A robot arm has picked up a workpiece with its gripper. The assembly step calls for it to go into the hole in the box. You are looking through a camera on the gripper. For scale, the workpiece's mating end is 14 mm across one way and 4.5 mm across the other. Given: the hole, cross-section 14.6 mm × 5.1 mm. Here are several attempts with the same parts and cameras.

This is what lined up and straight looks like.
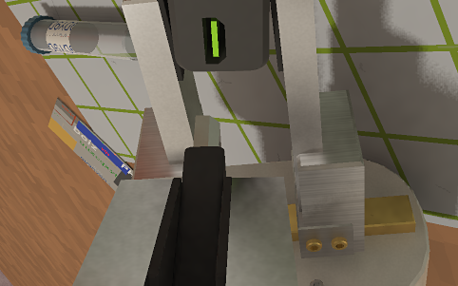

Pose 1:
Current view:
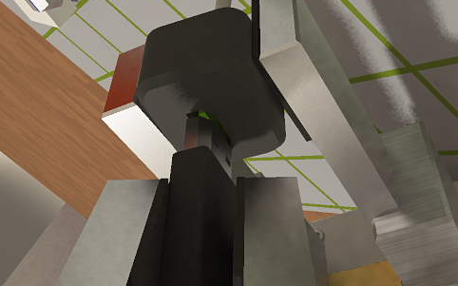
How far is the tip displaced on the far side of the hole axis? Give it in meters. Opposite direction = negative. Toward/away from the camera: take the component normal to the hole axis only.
-0.0003
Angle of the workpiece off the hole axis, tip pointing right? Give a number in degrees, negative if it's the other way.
0
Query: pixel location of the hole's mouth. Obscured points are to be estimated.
(212, 133)
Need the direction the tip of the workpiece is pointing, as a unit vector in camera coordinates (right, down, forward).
[-0.01, -0.62, 0.78]
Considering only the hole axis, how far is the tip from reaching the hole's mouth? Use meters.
0.0011 m

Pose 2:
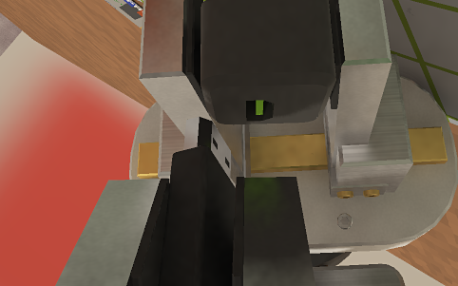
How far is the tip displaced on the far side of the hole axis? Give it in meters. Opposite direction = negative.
0.0080
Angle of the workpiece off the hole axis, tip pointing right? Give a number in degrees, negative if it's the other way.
1
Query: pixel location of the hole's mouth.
(259, 111)
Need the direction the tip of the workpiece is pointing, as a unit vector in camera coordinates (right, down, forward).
[-0.01, -0.61, 0.79]
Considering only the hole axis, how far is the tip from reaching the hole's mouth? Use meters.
0.0031 m

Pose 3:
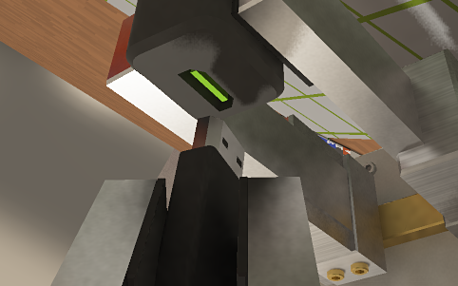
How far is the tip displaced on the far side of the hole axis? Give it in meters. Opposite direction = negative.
0.0043
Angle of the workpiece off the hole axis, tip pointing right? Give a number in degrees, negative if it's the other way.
4
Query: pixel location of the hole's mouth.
(209, 89)
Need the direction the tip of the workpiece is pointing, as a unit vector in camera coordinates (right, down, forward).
[0.08, -0.63, 0.78]
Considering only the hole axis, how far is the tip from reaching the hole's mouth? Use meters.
0.0080 m
